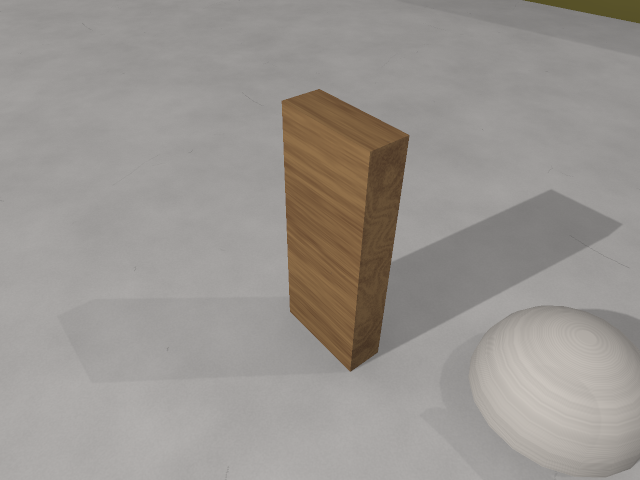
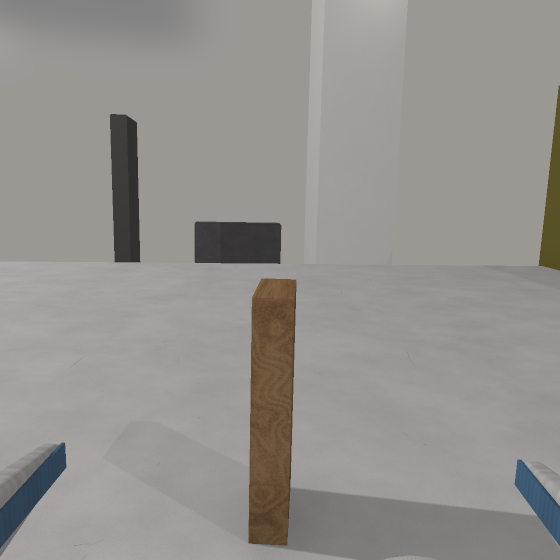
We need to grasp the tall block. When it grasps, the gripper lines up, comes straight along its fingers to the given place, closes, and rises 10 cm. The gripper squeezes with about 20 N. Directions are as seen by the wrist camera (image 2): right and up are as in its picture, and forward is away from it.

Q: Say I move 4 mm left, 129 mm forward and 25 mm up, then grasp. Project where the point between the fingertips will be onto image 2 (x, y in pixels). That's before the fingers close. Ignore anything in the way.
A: [275, 317]

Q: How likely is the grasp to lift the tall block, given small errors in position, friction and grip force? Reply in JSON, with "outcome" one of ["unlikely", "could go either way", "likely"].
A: {"outcome": "likely"}
